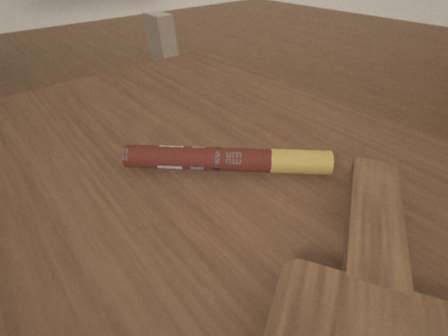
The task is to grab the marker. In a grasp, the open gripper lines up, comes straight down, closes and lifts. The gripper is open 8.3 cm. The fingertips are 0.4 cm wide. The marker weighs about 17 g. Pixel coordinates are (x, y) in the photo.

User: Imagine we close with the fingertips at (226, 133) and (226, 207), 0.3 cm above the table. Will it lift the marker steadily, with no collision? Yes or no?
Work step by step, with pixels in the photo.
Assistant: Way in: clear.
The fingers overlap it by 1.3 cm from their tips.
Width at the pads: 1.5 cm
Once gripped, the pads press on it about 5° from head-on.
Weight: about 17 g
Center of mass: (227, 159), 0.1 cm horizontally from the middle of where it's gripped
The pads can hold that.
Answer: Yes
